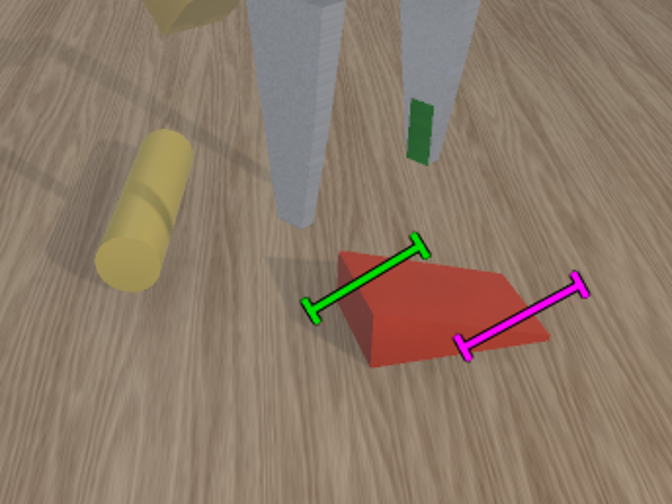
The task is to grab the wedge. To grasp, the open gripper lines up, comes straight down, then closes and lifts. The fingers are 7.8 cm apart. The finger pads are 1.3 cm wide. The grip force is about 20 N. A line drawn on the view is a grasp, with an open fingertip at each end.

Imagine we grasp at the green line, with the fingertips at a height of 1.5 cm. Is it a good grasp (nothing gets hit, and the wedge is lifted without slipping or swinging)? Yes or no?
No
